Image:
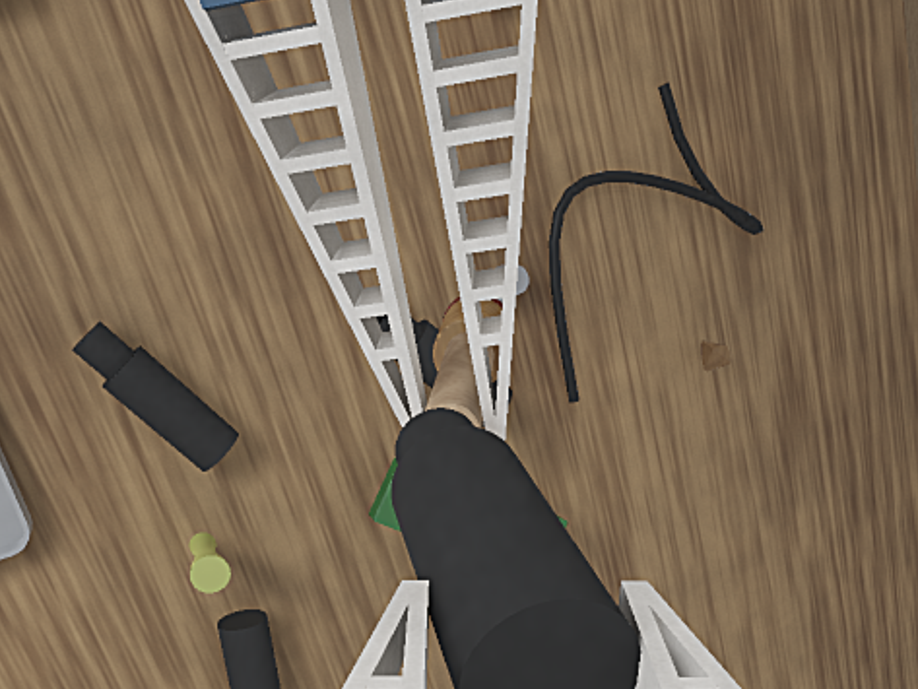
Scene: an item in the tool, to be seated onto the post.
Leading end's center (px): (437, 448)
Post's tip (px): (450, 431)
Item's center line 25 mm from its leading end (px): (461, 496)
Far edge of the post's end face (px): (443, 458)
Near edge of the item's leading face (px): (447, 407)
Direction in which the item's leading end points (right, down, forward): [-0.22, -0.47, 0.86]
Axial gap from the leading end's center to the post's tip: 16.1 mm
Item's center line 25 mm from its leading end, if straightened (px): (423, 497)
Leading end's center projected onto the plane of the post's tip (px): (444, 421)

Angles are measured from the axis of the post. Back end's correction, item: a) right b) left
b

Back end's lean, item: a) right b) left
a

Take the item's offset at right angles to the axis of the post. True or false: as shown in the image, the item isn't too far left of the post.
False

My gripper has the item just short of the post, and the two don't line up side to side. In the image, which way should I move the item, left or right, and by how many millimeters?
Right, 1.9 mm

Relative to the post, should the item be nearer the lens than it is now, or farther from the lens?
Farther

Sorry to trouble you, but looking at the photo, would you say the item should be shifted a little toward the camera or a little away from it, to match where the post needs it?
away
